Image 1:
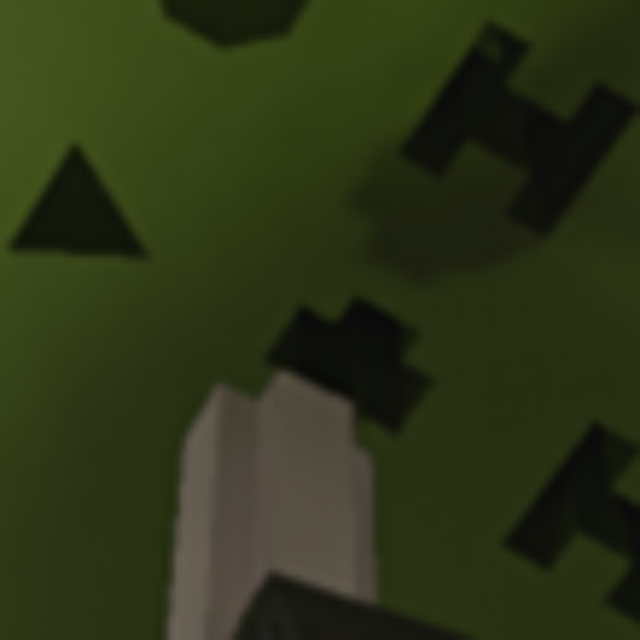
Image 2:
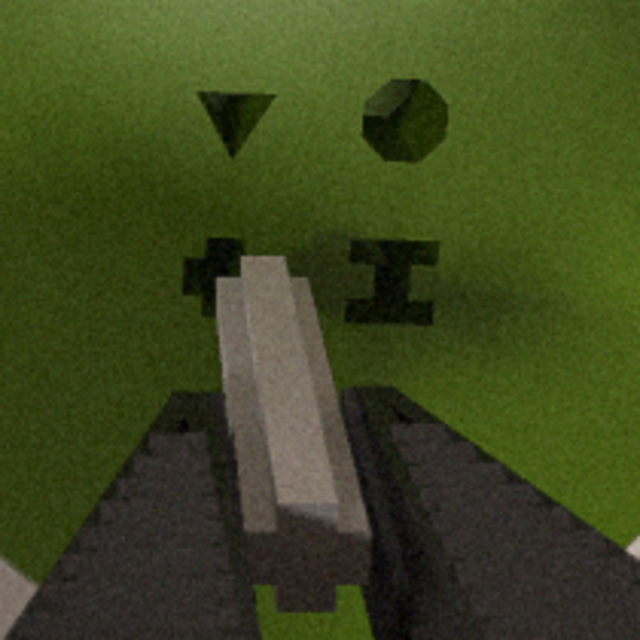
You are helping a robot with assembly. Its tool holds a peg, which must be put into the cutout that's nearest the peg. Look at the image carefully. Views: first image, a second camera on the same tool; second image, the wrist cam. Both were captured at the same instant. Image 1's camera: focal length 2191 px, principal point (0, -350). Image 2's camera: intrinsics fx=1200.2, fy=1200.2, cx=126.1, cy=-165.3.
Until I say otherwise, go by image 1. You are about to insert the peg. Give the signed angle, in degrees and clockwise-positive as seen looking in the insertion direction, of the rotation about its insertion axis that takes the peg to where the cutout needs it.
+4°

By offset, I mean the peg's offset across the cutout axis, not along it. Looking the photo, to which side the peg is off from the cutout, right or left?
Left

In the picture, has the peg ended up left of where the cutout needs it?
Yes

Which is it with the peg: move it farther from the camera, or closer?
Move it farther from the camera, 5.1 mm.

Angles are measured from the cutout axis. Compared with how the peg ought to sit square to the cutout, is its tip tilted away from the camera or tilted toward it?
Toward it
